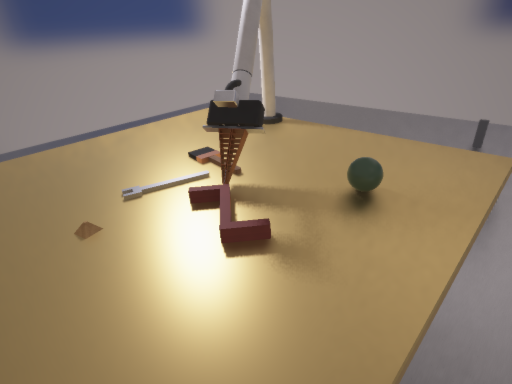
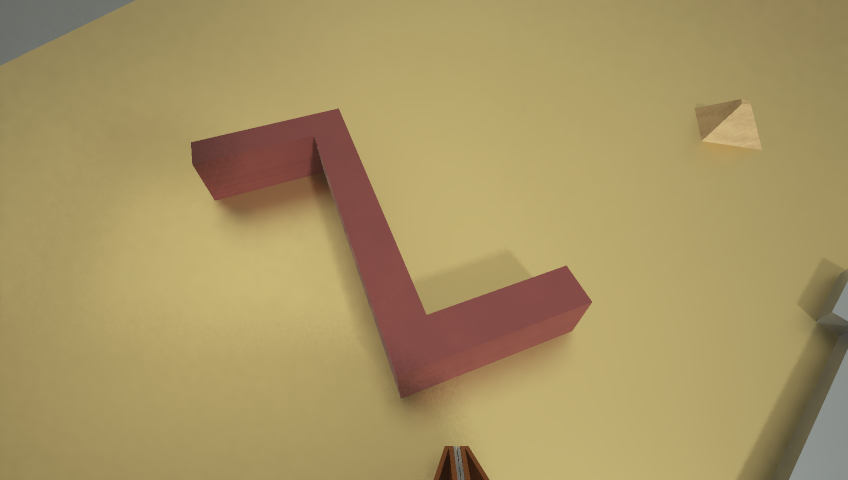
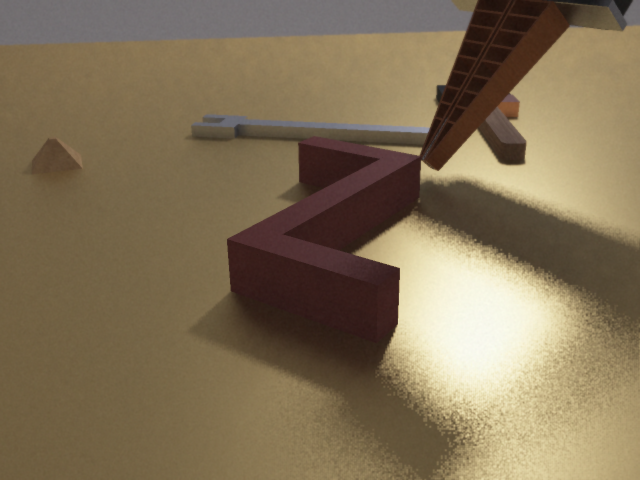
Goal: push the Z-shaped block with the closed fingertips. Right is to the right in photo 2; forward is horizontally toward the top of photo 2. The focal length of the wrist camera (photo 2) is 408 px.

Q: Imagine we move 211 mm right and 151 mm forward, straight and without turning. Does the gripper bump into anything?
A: No
